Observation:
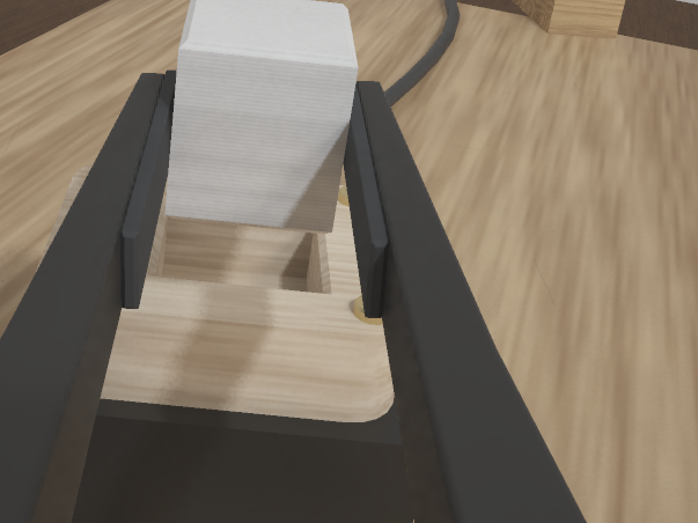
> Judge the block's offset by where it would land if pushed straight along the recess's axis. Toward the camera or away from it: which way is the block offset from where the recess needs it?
Toward
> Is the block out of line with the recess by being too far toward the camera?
Yes
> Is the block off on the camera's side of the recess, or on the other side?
the camera's side
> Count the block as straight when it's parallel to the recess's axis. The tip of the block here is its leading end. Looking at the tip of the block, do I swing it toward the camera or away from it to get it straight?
Toward
